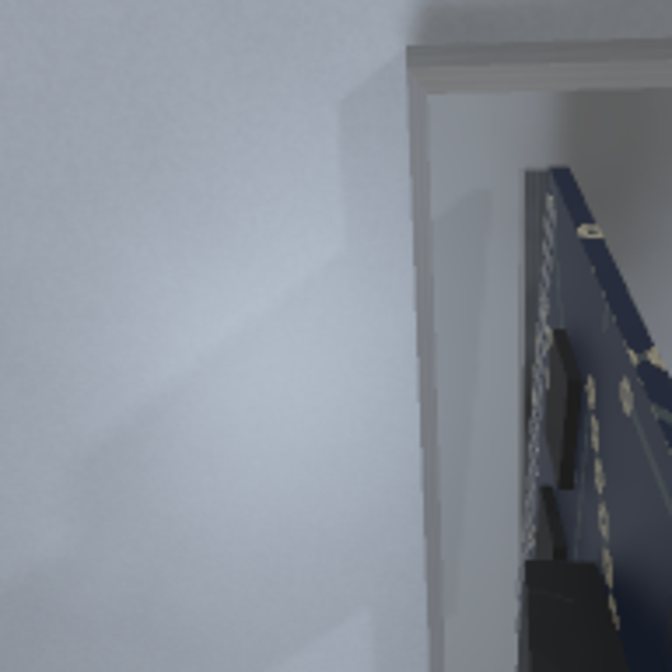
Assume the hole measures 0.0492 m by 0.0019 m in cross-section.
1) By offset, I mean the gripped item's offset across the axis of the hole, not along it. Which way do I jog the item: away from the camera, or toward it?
away
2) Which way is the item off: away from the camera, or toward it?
toward
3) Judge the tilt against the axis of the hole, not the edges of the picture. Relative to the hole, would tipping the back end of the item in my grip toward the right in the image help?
No
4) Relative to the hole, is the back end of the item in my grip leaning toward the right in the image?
Yes
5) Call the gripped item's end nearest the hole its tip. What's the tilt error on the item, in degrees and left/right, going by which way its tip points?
2° left
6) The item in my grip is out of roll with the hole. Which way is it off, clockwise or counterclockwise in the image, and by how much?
Clockwise, by 3°.
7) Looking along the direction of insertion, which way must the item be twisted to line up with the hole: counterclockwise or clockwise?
counterclockwise
